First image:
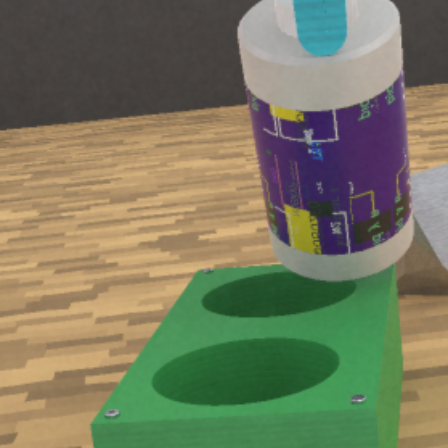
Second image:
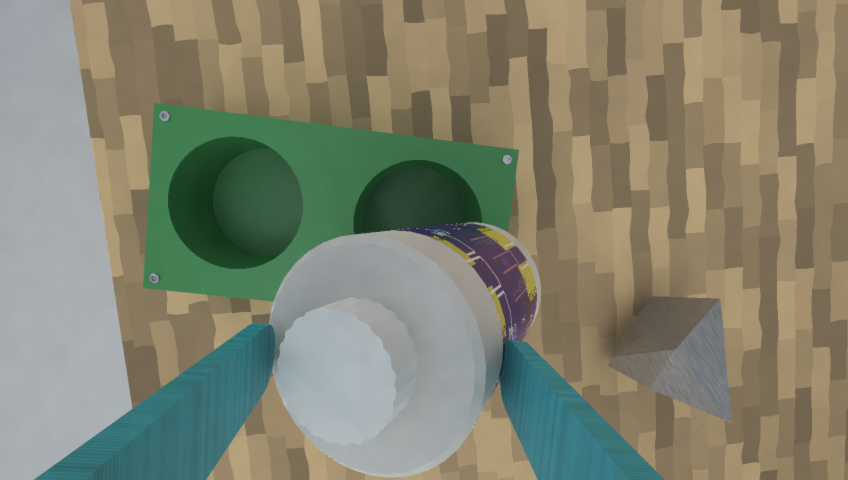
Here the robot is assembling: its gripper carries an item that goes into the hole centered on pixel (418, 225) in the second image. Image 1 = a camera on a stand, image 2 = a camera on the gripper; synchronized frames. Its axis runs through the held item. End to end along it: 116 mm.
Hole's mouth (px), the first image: (279,292)
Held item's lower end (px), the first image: (342,237)
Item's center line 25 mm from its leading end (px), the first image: (337,189)
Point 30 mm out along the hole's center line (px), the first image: (271,220)
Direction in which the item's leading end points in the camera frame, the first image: [0.08, 0.78, 0.61]
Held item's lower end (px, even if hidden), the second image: (474,287)
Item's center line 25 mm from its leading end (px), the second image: (458,297)
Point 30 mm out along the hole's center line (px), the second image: (421,229)
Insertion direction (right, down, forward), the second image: [-0.05, -0.10, 0.99]
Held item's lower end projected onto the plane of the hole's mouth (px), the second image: (469,281)
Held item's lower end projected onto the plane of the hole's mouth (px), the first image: (345,269)
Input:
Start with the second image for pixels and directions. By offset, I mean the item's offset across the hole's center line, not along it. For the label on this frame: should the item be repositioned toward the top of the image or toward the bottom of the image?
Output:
Top
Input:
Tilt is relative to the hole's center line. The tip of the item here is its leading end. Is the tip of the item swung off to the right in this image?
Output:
Yes.
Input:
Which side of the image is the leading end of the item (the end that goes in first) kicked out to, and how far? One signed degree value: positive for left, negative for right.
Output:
-25°
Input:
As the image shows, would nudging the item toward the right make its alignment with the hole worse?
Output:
Yes
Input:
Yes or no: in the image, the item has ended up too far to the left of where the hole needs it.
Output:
No
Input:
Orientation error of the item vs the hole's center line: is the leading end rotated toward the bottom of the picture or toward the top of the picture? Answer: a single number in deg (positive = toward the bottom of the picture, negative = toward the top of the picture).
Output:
1
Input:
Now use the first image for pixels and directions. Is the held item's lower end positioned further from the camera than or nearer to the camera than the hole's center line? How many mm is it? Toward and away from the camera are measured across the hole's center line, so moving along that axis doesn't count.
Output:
25.4 mm further
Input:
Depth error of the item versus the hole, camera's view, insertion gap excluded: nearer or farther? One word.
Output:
farther
